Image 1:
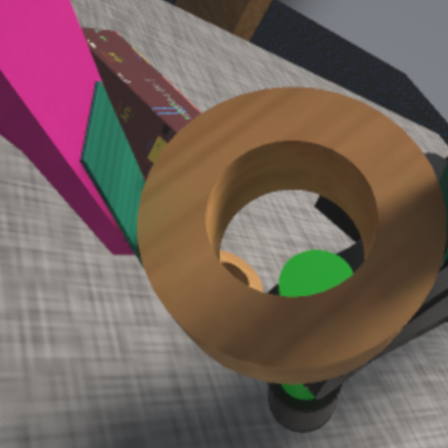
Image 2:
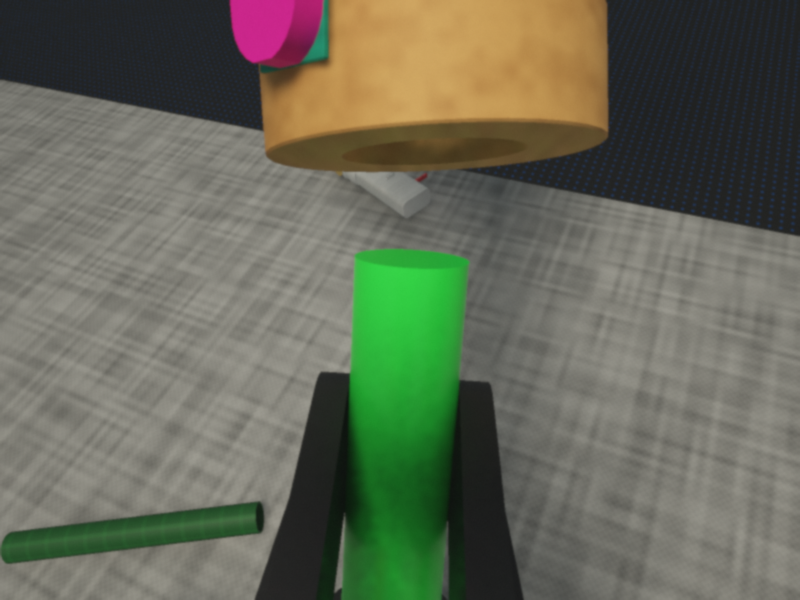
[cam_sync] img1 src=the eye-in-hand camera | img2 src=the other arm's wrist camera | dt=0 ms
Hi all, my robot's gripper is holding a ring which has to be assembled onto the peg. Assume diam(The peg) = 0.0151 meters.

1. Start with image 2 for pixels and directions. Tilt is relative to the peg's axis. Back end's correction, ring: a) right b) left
a
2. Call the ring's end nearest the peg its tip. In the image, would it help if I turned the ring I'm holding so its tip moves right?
No
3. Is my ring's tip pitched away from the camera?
No.
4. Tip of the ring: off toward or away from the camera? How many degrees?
Toward, 7°
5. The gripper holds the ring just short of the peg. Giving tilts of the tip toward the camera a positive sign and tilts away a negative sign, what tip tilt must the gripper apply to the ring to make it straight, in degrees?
-7°
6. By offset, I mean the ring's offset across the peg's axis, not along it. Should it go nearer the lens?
Yes
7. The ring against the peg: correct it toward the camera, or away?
toward the camera
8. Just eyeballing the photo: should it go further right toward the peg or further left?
It should go further left.
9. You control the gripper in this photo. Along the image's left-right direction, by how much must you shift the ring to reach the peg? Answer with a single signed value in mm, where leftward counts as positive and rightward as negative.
+2.0 mm
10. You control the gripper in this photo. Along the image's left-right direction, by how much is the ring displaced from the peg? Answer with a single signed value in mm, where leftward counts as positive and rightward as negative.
-2.0 mm
